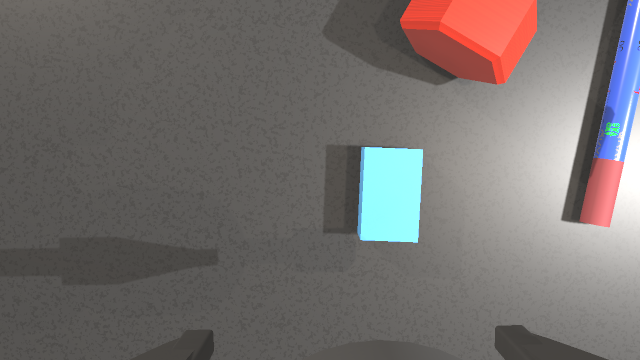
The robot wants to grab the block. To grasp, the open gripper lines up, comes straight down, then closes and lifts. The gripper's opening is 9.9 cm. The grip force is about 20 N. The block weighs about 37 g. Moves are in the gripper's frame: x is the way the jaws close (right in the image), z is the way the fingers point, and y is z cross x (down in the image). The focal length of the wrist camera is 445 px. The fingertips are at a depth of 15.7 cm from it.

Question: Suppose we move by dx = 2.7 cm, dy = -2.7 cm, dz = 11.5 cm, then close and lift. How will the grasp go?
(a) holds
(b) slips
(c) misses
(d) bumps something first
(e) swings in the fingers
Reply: a
